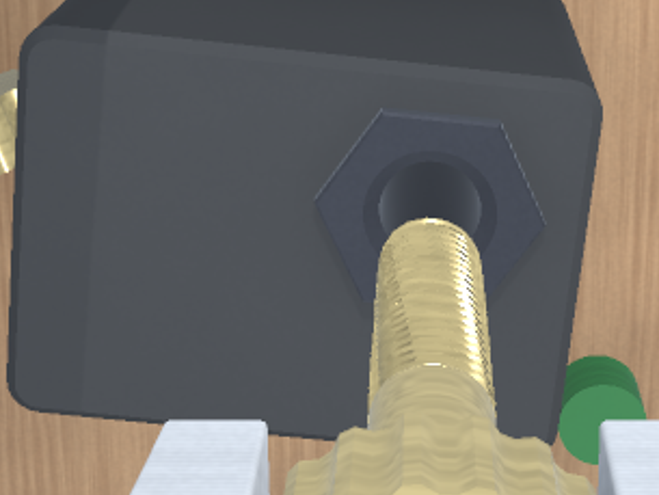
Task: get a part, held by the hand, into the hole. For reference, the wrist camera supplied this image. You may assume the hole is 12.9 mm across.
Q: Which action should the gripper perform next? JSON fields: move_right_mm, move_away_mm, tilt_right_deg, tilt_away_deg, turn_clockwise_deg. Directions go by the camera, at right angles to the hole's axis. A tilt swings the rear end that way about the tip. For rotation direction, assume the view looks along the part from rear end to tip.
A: {"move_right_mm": 0.0, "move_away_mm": 0.3, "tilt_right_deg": 0, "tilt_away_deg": 0, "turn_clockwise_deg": 0}
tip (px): (429, 264)
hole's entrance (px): (430, 215)
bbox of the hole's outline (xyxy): [378, 166, 481, 263]
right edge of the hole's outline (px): (481, 215)
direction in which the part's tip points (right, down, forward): [-0.01, -0.28, 0.96]
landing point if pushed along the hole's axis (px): (430, 212)
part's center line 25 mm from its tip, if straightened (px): (429, 356)
